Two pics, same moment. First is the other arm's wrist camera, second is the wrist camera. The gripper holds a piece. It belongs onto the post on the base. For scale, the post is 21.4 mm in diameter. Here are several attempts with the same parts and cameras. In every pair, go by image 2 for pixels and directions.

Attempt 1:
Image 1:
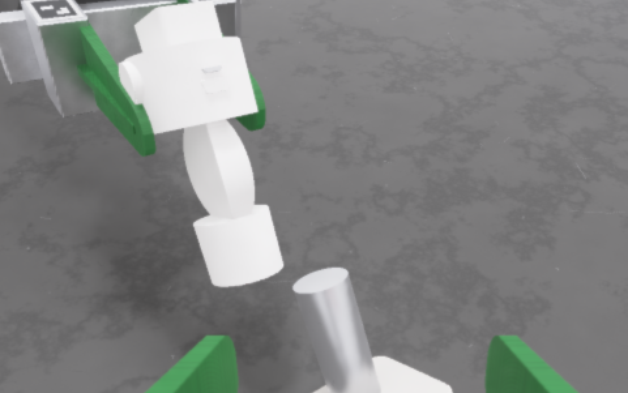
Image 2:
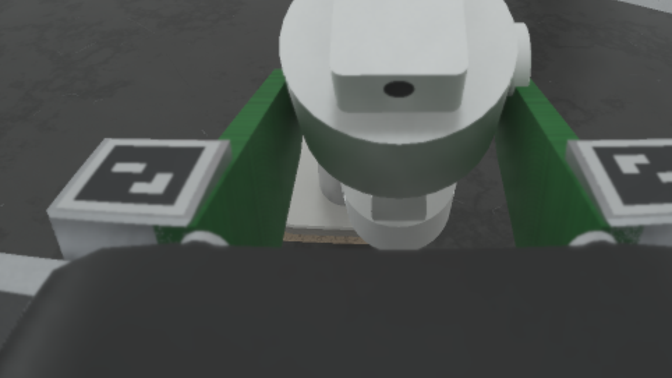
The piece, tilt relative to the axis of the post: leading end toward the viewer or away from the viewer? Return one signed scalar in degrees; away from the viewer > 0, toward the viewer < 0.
+2
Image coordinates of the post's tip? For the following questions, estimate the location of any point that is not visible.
[349, 111]
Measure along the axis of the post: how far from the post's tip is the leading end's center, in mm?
3.6 mm

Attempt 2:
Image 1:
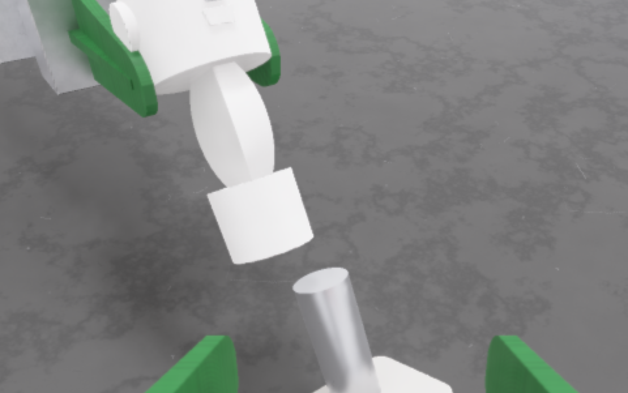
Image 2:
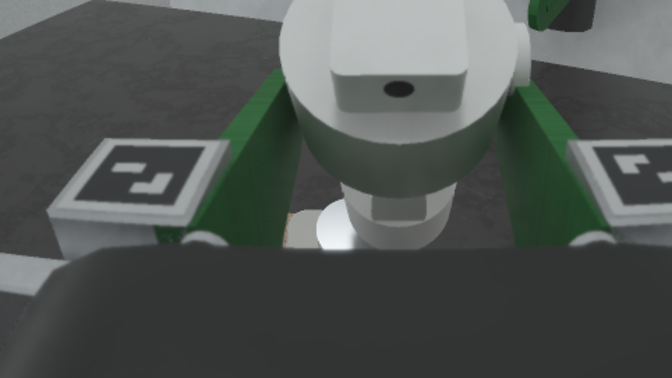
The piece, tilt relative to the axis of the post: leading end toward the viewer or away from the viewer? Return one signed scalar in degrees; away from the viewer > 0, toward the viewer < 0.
+8
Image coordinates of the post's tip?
[351, 228]
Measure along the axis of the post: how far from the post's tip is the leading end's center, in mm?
17.9 mm

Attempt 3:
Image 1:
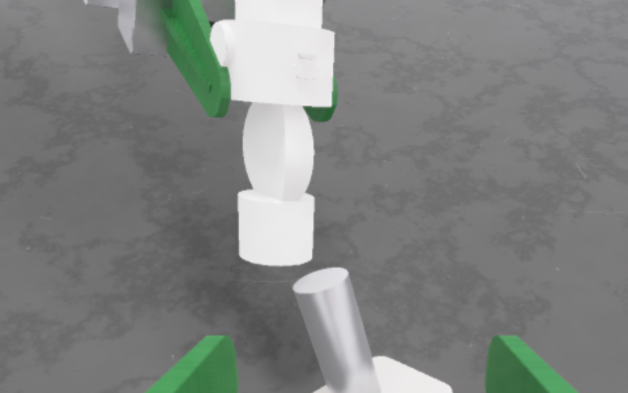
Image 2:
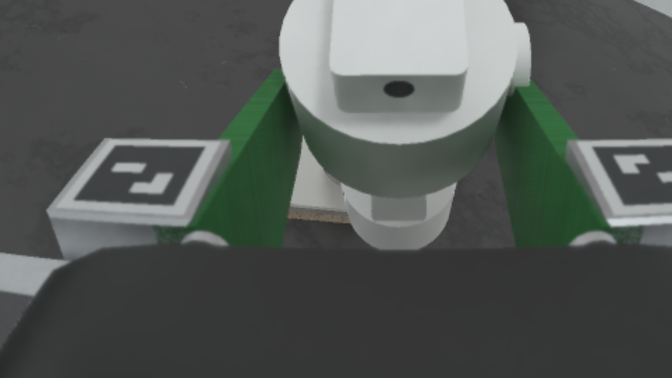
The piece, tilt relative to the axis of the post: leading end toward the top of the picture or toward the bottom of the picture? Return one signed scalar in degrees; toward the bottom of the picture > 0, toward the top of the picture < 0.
+7
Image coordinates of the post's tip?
[389, 112]
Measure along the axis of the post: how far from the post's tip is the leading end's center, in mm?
6.1 mm

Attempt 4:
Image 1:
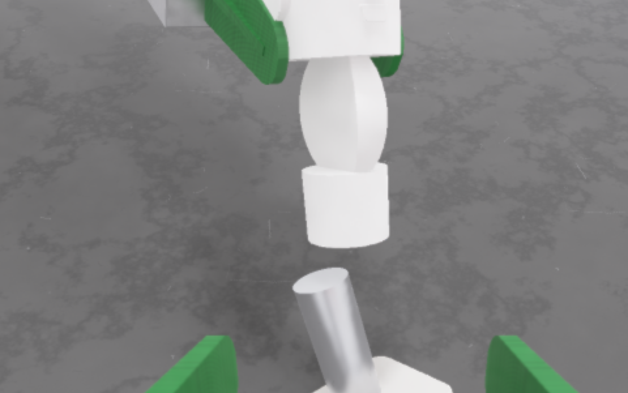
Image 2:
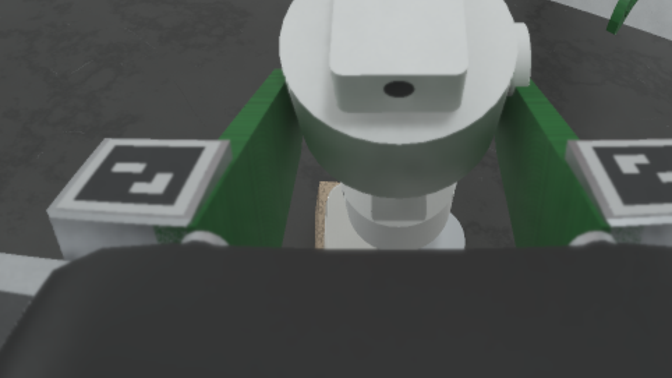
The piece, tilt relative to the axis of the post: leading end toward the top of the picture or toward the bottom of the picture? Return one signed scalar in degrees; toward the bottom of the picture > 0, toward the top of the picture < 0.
+4
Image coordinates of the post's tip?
[431, 239]
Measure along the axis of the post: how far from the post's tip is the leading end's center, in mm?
12.8 mm

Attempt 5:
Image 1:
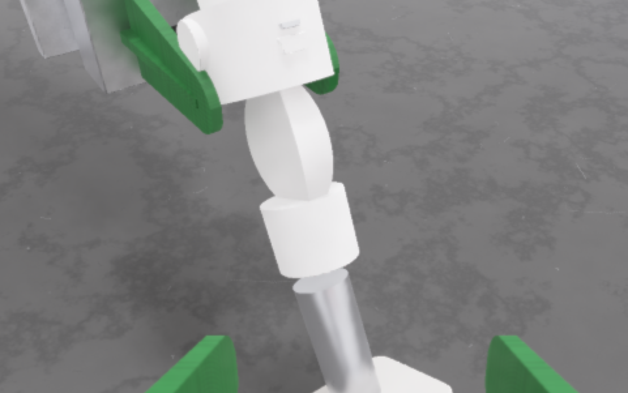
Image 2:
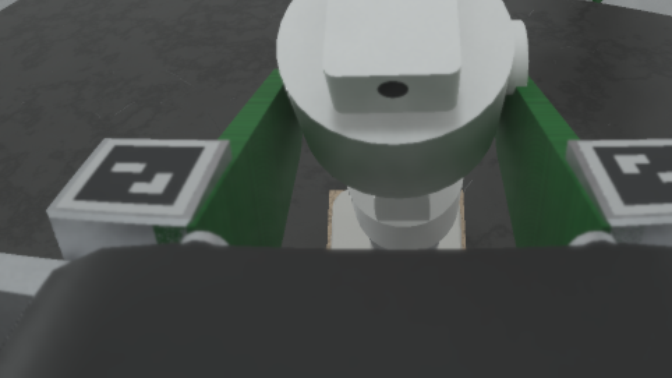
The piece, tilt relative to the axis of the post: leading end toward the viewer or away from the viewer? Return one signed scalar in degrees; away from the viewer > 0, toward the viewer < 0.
0
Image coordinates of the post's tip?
[404, 228]
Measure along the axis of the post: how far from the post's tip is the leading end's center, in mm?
8.5 mm

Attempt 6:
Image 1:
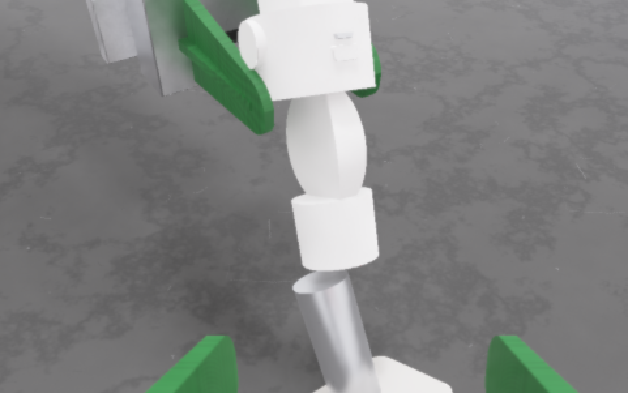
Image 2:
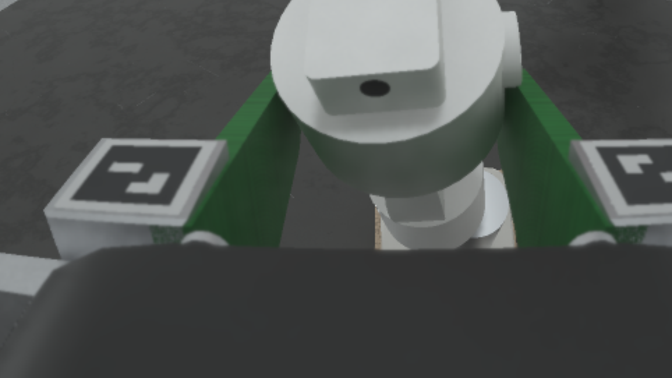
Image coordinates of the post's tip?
[472, 202]
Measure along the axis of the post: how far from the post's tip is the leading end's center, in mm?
3.4 mm
